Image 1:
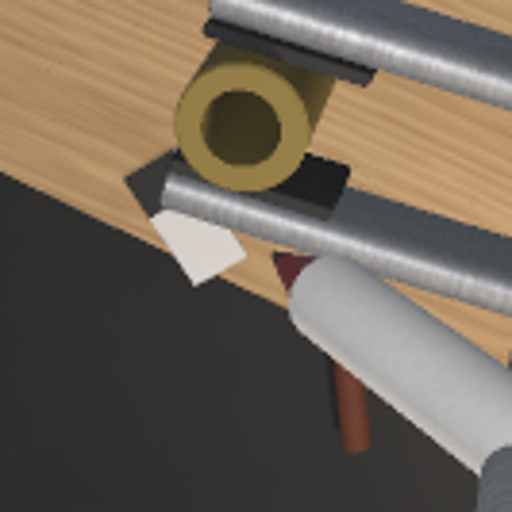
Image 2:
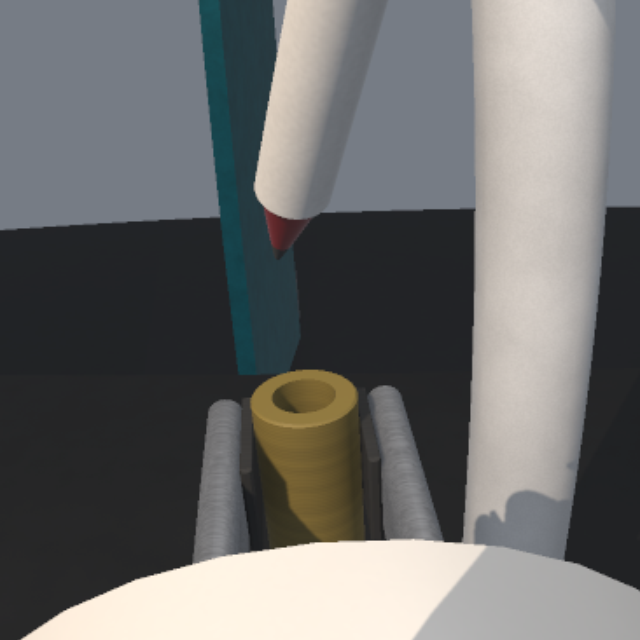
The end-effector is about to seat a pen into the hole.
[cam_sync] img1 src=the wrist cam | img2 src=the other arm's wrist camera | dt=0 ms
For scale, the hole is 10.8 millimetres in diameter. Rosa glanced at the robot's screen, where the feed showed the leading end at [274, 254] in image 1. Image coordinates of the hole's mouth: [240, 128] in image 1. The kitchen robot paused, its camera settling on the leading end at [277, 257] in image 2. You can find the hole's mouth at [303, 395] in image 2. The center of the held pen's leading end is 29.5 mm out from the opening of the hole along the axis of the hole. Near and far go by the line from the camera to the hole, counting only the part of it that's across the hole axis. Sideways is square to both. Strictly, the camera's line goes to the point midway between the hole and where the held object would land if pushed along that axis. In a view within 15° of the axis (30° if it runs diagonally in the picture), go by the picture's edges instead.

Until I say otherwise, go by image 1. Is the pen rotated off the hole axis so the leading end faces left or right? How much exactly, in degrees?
Left, 29.1°
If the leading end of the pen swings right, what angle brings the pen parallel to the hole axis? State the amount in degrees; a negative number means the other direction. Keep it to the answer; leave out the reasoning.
29.1
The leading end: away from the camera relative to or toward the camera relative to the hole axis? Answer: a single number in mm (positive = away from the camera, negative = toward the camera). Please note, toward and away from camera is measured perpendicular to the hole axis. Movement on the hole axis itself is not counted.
0.3
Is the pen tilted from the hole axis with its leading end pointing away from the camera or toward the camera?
Away
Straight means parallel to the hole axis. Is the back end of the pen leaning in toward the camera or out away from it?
toward
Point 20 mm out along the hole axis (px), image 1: [210, 185]
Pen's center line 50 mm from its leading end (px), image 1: [494, 421]
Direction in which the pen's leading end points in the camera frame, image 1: [-0.61, -0.30, 0.74]
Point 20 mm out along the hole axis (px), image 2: [294, 287]
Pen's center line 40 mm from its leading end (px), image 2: [329, 34]
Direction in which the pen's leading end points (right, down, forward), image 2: [-0.17, 0.52, 0.84]
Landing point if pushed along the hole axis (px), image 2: [294, 430]
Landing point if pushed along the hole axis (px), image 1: [311, 164]
